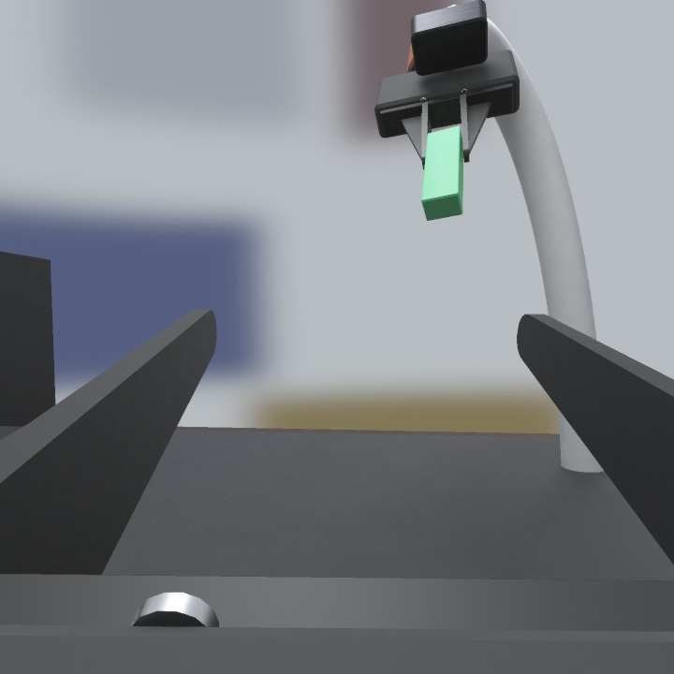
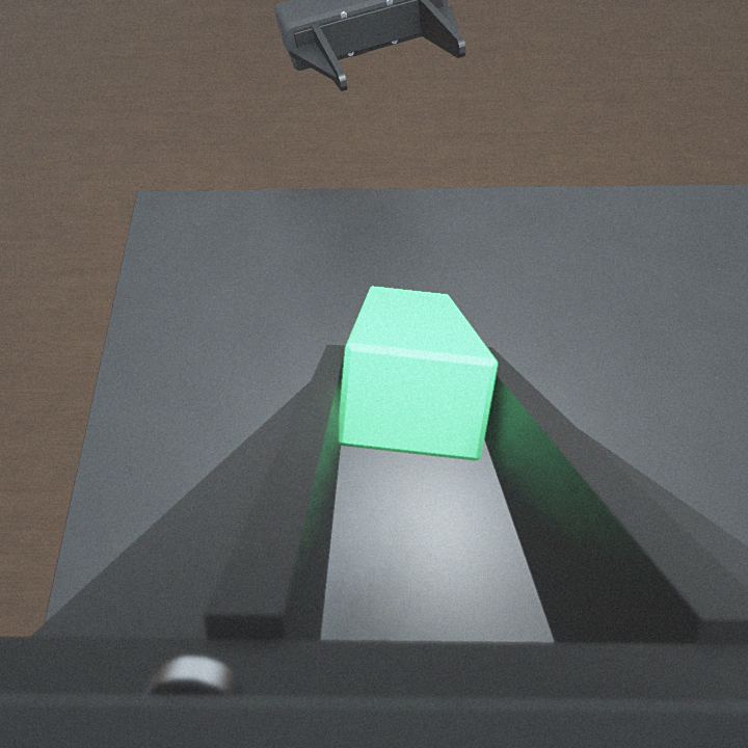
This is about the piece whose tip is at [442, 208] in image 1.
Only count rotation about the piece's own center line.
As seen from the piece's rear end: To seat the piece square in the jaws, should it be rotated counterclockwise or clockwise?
Counterclockwise

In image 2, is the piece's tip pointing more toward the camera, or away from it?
Away
